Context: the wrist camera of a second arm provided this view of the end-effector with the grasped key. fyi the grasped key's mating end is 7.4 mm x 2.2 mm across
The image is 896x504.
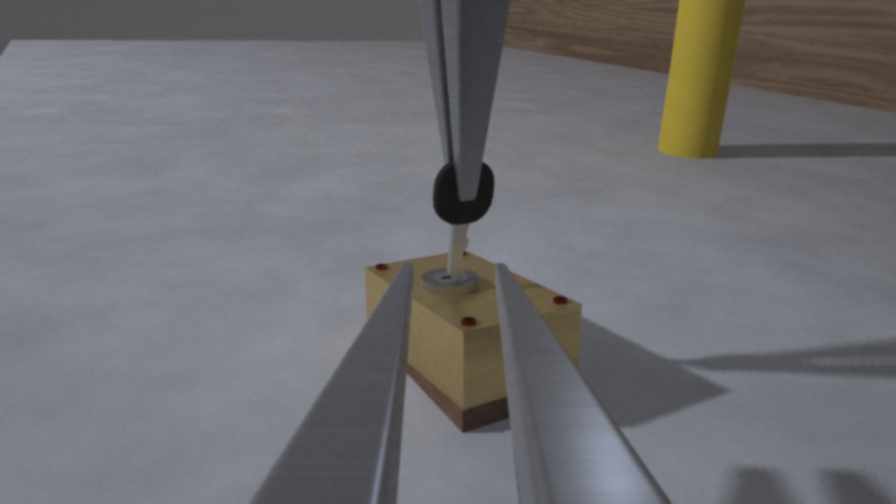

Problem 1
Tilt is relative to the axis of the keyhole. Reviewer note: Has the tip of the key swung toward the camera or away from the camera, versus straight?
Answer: The tip has swung 4.8° away from the camera.
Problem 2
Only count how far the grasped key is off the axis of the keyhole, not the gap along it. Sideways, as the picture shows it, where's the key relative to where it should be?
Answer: Too far right
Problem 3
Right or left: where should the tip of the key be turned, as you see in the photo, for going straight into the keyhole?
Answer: right
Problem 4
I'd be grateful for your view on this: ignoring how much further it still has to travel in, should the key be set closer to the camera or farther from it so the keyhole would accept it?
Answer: farther
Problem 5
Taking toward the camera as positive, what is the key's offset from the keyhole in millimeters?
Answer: 3.4 mm
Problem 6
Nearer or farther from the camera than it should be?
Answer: nearer
